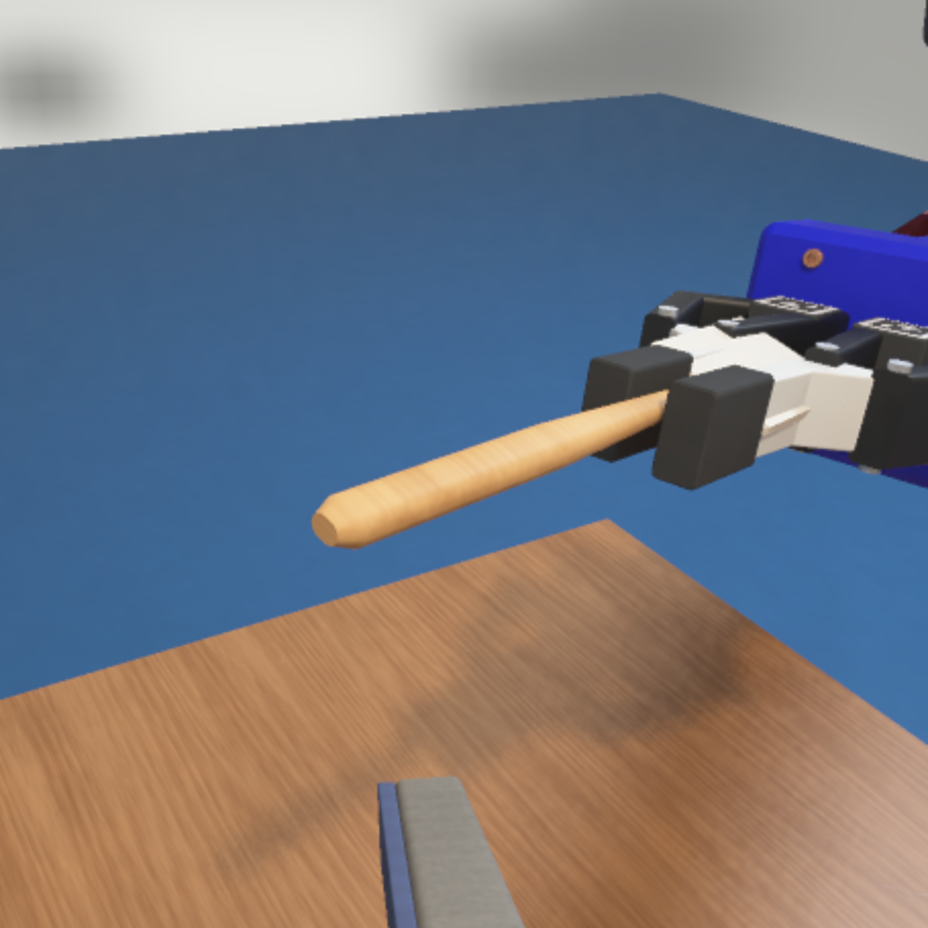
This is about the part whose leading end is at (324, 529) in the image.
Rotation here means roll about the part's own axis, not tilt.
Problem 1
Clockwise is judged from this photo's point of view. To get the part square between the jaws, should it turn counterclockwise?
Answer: Yes
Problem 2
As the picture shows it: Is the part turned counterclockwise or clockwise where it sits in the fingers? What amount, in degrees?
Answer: 19° clockwise
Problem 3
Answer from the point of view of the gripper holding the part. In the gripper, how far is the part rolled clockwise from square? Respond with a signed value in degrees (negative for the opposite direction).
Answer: -19
